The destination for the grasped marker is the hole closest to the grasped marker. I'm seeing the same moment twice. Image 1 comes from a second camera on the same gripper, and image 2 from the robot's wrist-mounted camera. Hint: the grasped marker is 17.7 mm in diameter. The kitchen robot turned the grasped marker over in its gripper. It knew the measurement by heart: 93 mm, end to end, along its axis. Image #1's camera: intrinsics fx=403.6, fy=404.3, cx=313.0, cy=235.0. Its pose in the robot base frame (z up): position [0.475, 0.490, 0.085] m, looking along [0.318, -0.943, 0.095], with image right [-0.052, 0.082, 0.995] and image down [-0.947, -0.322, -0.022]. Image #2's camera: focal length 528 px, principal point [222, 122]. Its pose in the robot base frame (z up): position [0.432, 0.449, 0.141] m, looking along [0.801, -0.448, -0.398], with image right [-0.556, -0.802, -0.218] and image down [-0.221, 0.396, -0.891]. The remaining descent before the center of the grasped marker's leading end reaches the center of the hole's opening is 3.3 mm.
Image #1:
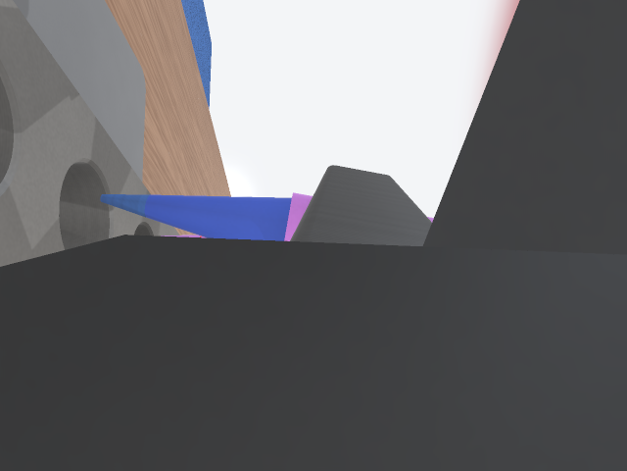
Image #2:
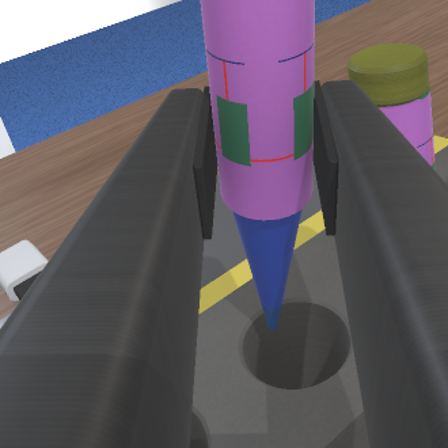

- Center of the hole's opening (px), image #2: [294, 339]
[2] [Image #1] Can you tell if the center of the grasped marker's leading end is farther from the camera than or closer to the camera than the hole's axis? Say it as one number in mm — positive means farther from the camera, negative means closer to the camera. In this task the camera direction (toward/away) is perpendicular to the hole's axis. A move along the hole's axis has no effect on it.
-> -1.3
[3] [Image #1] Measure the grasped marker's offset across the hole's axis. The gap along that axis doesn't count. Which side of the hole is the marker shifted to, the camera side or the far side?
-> The camera side, 1.3 mm.
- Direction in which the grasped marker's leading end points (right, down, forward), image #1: [-0.98, -0.17, -0.06]
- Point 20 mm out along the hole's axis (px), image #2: [279, 273]
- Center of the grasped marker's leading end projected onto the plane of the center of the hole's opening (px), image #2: [275, 338]
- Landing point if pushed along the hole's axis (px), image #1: [86, 198]
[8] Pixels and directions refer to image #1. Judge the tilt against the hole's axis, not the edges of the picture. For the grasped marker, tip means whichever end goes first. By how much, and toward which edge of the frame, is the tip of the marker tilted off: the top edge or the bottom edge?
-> 11.0° toward the top edge
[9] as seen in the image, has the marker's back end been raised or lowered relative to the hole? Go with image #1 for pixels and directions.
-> it's been lowered.
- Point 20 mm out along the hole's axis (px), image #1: [180, 216]
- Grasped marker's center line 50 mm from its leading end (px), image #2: [264, 155]
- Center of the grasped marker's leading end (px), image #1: [102, 198]
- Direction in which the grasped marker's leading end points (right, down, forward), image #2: [0.08, 0.84, 0.53]
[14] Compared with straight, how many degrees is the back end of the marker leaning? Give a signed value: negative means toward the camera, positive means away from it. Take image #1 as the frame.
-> -2.7°
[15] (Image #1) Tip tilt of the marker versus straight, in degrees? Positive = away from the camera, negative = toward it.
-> +2.7°
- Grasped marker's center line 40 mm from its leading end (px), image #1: [277, 228]
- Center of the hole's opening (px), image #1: [90, 218]
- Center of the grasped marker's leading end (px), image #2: [272, 327]
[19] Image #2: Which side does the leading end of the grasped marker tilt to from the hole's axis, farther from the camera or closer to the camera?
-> Farther
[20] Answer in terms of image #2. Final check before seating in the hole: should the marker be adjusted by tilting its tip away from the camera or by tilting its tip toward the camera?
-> It should be adjusted by tilting its tip 8.7° toward the camera.
